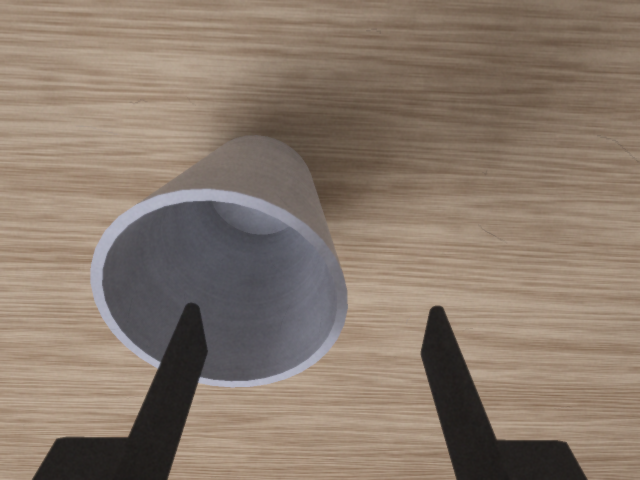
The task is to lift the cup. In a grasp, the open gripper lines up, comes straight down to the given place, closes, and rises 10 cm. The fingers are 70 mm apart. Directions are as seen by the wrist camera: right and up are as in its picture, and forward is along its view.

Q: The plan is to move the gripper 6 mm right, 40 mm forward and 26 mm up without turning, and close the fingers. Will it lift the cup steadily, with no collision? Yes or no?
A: Yes

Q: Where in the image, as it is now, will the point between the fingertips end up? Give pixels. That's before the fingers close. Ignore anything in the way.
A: (330, 245)

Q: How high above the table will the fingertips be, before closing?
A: 52 mm

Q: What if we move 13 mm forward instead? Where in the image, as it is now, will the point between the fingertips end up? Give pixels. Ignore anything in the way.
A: (315, 320)

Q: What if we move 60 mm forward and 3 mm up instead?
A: (315, 294)

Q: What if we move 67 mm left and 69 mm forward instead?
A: (181, 297)

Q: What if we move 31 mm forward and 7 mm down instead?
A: (315, 329)
